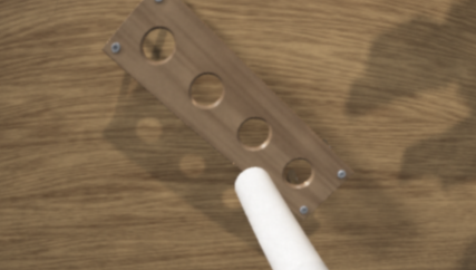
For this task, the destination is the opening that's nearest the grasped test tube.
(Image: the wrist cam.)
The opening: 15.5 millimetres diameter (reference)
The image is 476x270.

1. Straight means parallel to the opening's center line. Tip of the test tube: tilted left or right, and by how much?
Left by 11°

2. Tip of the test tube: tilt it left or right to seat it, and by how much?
Right by 11°

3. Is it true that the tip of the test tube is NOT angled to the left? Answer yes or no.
no

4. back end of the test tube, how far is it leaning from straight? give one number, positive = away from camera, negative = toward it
+7°

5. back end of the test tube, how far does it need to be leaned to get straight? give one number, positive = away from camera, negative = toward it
-7°

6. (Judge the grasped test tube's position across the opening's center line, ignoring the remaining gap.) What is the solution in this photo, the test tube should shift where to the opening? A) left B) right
B
